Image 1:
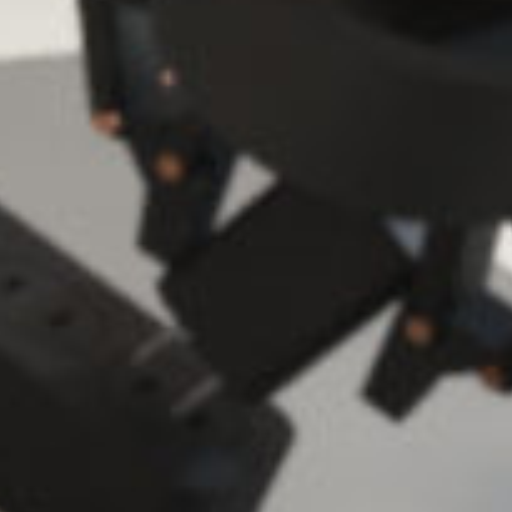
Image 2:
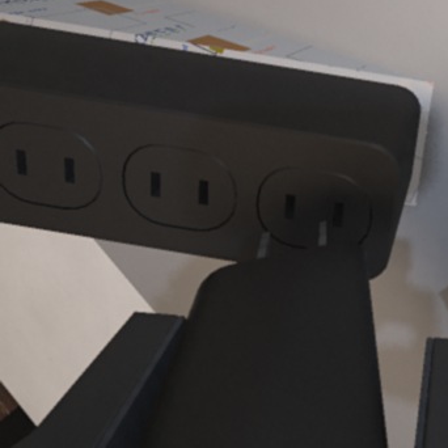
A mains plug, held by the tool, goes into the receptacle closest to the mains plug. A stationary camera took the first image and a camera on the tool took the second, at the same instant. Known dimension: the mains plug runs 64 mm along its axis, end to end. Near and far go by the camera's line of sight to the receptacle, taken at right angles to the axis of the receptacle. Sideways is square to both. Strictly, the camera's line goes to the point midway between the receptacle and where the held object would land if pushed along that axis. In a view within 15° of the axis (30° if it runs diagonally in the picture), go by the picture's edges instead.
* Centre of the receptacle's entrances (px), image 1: (172,402)
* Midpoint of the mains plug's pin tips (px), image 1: (160,383)
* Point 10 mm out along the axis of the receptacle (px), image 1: (190,362)
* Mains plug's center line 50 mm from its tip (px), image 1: (342,236)
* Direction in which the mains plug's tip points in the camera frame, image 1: [-0.59, 0.55, 0.59]
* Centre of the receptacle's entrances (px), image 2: (313,210)
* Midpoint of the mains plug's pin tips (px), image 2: (295,237)
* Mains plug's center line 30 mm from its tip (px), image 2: (279,368)
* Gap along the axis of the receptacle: 5 mm
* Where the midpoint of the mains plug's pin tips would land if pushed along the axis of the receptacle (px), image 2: (304,222)
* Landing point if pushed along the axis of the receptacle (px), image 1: (152,402)
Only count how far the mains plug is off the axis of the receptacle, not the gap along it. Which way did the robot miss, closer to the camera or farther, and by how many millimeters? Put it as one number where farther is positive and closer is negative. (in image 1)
-3 mm
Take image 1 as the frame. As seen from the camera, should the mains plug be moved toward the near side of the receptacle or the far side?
far
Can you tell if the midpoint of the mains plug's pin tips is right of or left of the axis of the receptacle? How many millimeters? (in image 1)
Left, 4 mm
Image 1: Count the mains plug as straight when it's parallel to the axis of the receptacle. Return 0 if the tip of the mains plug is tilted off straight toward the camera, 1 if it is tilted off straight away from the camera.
1
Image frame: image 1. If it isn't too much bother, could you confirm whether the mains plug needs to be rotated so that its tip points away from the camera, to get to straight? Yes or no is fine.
No
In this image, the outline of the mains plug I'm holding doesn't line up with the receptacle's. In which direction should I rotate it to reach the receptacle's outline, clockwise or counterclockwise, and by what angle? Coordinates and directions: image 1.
Clockwise, 4.3°.
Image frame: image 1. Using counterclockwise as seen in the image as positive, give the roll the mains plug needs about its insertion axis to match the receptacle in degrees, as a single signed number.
-4.3
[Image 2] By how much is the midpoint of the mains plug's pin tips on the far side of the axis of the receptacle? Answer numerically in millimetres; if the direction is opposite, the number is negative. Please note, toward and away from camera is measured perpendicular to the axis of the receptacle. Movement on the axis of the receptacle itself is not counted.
4
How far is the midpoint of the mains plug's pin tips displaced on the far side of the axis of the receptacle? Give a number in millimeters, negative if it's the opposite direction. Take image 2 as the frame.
4
